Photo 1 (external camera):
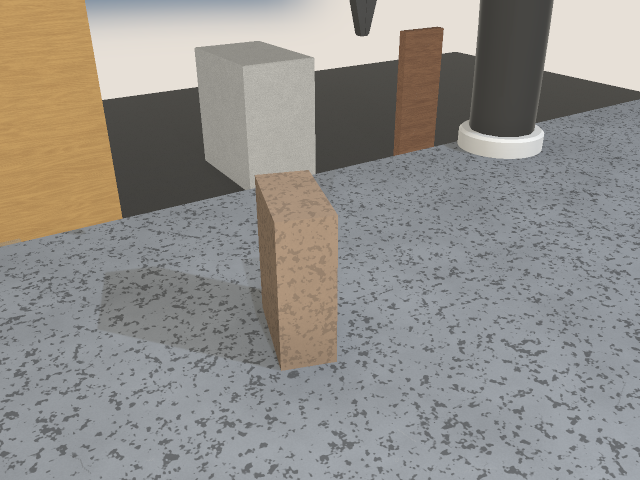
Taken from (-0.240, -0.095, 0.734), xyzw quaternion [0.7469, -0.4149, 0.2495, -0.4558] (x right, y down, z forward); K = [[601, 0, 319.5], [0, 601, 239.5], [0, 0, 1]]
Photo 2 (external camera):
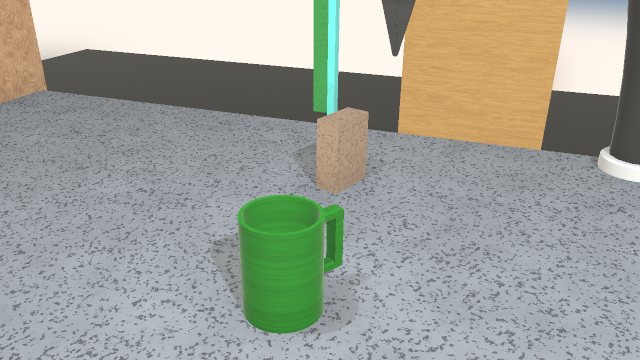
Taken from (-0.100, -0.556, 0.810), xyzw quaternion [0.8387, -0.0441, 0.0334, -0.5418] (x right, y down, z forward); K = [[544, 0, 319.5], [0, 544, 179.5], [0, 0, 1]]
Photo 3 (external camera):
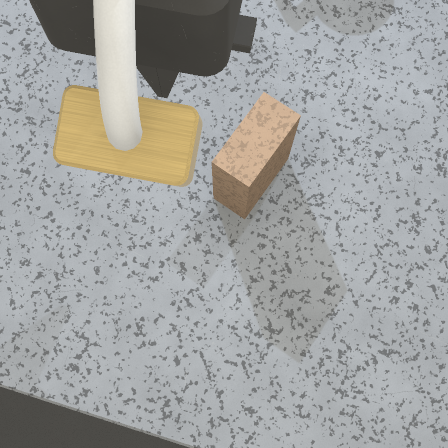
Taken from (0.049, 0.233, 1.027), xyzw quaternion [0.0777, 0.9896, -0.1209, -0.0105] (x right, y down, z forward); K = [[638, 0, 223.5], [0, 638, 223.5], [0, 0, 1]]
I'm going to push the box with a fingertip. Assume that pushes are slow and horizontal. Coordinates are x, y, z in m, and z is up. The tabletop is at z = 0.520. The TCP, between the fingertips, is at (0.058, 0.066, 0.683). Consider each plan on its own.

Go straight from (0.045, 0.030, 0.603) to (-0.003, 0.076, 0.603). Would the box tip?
Yes.

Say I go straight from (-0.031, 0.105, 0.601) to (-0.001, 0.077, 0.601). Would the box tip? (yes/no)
yes
